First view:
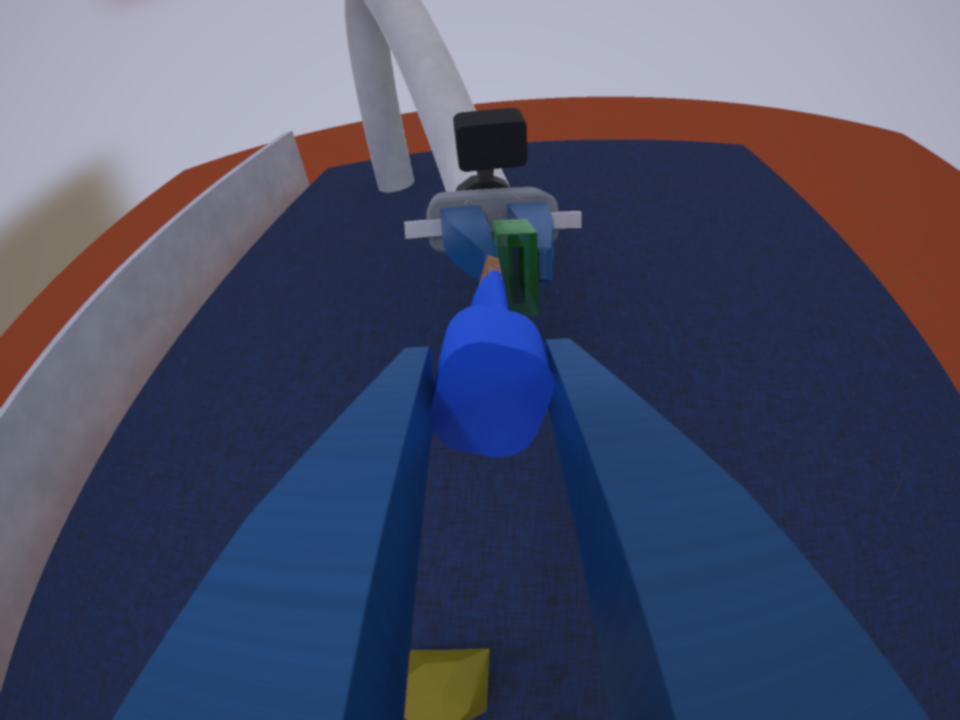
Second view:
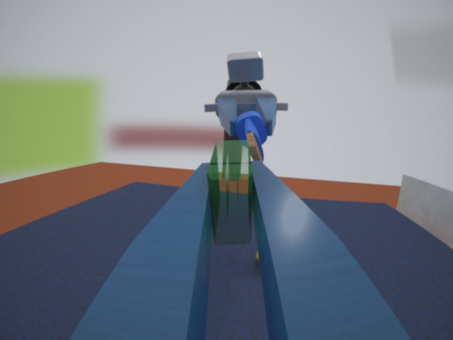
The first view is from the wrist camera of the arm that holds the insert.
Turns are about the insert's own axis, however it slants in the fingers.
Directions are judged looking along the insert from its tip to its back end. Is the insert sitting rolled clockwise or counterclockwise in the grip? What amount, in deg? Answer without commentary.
counterclockwise, 19 degrees
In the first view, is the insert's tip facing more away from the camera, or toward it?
away
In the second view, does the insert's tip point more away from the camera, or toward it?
toward
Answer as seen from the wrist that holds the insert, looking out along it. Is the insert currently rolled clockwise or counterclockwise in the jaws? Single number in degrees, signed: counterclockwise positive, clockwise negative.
-19
